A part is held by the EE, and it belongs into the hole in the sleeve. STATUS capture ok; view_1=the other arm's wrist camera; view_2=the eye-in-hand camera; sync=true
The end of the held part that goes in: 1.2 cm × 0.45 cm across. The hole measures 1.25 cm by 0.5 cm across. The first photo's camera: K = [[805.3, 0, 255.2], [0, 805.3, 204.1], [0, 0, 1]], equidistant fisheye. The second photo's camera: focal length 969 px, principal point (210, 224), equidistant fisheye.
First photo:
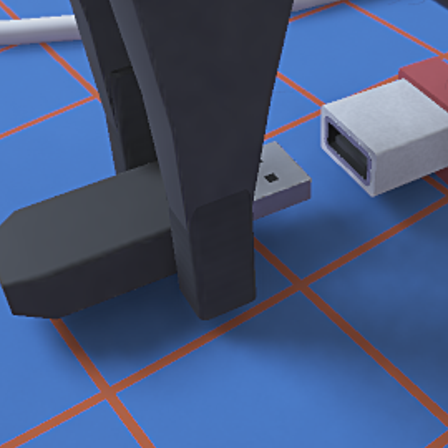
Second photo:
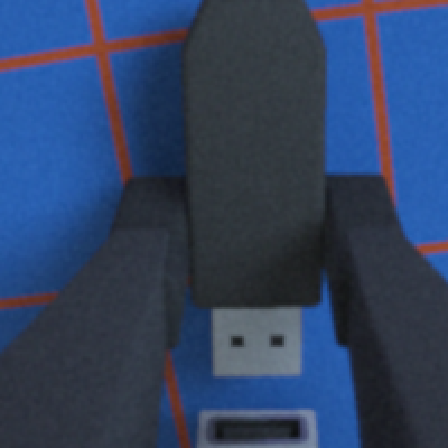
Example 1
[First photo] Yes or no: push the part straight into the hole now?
Yes. It's lined up and straight, so push it straight in.
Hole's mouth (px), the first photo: (347, 150)
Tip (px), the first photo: (293, 169)
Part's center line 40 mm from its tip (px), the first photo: (68, 251)
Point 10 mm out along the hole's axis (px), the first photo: (297, 168)
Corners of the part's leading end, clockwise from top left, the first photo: (275, 139), (312, 178), (311, 199), (276, 160)
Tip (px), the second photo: (257, 367)
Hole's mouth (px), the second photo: (257, 429)
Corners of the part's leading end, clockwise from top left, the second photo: (214, 359), (299, 358), (301, 376), (213, 377)
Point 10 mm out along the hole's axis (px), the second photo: (257, 371)
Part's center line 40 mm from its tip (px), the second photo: (254, 87)
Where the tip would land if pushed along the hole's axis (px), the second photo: (257, 430)
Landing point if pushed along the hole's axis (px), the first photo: (346, 149)
